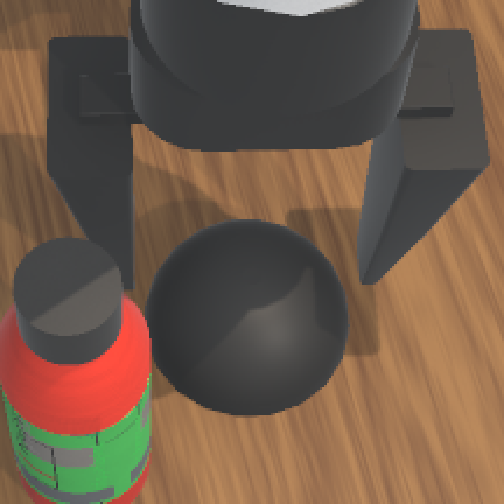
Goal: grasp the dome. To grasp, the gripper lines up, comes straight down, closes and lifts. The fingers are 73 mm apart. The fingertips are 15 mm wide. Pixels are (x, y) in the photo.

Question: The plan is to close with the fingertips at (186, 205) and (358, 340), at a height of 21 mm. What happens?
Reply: It slips out of the fingers as they lift.
